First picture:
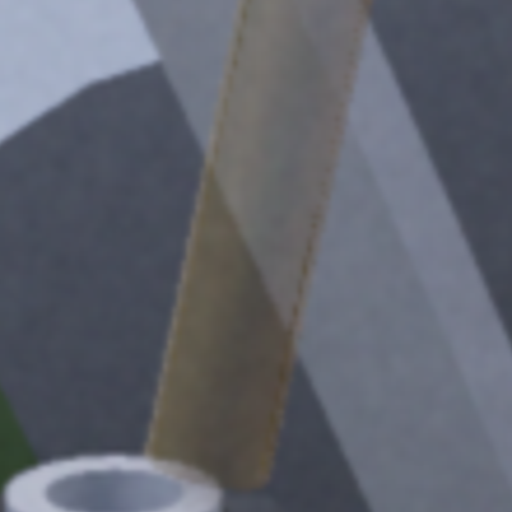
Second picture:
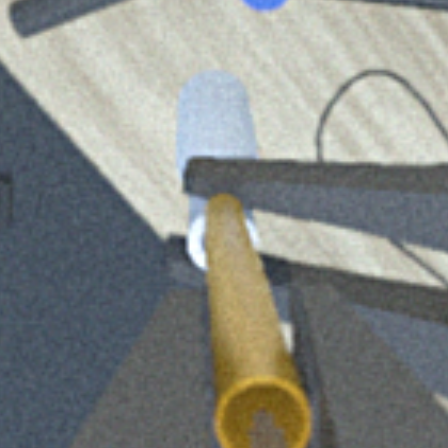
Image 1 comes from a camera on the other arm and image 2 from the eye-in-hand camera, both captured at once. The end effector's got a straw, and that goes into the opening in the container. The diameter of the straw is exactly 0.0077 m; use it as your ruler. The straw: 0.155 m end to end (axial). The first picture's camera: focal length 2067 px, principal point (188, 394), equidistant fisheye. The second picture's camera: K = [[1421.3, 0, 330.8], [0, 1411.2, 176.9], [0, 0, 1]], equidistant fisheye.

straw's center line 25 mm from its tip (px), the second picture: (226, 229)
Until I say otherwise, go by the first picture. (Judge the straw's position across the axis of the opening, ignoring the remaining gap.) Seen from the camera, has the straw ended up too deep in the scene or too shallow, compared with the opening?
Too deep
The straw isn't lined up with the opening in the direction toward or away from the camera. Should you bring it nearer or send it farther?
Nearer
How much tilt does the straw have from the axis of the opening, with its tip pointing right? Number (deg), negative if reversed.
-11
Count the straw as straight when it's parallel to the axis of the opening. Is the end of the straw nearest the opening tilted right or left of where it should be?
left
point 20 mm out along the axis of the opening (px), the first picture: (112, 167)
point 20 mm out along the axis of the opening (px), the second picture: (225, 278)
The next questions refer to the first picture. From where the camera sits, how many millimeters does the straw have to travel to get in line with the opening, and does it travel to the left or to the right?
5.7 mm, to the left
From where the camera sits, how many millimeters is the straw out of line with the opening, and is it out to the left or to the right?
5.7 mm, to the right
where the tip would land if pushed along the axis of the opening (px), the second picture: (222, 212)
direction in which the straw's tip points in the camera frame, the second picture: [-0.10, -0.08, 0.99]
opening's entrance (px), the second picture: (222, 241)
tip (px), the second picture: (223, 213)
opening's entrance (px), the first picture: (113, 492)
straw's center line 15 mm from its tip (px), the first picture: (256, 232)
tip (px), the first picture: (206, 469)
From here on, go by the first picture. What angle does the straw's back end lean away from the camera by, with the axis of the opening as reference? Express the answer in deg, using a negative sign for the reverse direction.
3
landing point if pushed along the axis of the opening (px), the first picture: (206, 483)
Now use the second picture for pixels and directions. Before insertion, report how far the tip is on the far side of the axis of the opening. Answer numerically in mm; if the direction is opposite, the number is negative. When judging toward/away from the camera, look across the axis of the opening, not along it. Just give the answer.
-5.9
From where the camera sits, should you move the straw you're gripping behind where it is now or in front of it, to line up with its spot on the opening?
Behind
